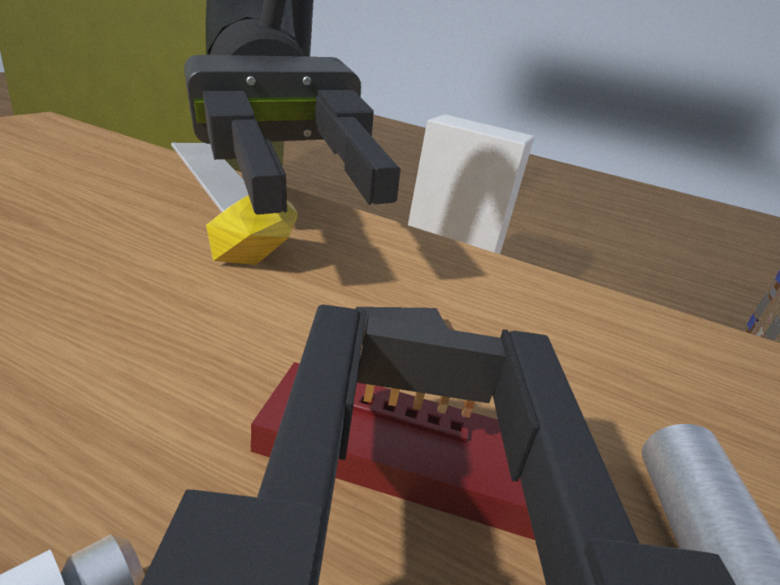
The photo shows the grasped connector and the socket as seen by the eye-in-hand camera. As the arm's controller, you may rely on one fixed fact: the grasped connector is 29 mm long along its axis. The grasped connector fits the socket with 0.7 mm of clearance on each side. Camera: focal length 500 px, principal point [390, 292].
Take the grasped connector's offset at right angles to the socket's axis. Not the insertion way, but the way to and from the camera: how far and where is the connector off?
8 mm too close to the camera

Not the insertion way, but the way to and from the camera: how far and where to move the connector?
8 mm farther from the camera

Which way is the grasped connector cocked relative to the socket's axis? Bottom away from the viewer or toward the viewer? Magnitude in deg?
1 degree away

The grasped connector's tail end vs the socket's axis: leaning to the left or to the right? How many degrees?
1 degree right

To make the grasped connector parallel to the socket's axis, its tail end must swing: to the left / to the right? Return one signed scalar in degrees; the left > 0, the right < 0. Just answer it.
+1

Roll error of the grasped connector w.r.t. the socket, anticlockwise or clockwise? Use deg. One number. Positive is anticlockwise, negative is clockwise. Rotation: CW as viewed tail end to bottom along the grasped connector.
+12

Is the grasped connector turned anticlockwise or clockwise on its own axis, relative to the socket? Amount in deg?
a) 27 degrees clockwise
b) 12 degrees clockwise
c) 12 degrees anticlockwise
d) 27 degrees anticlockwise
c

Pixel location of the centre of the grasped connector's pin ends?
[416, 406]

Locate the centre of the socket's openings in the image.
[411, 412]

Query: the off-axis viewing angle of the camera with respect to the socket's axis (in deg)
48

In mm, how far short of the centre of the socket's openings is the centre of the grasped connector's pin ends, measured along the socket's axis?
10 mm

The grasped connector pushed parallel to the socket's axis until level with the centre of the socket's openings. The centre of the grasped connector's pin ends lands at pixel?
[411, 430]

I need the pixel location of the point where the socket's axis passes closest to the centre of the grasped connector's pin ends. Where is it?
[416, 389]

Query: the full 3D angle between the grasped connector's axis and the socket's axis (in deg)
1
